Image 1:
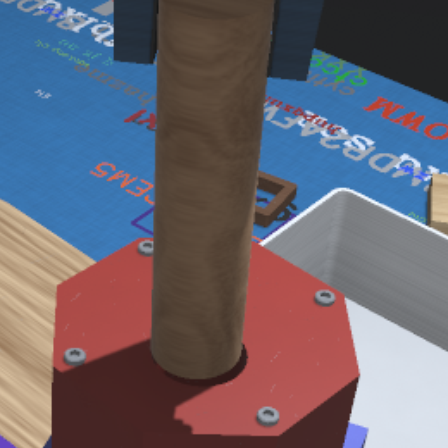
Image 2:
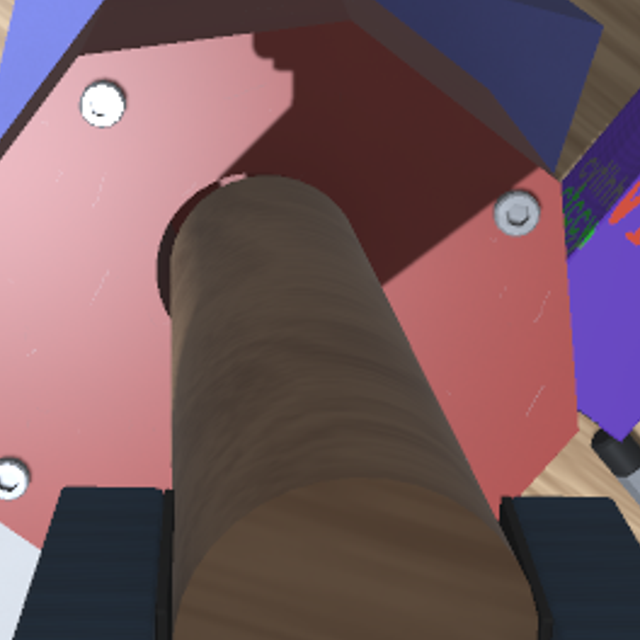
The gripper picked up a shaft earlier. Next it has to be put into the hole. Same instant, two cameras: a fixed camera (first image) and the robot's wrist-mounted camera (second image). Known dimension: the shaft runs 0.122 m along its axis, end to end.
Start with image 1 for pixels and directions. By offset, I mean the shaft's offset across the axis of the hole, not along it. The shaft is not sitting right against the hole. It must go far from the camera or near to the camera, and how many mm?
Far from the camera, by 1 mm.

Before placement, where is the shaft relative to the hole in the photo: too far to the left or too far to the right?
It's too far to the left.

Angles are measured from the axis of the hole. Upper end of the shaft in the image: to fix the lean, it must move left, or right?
right

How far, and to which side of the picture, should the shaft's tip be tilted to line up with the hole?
2.1° to the left

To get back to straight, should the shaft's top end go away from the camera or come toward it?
Away

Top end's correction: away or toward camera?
away
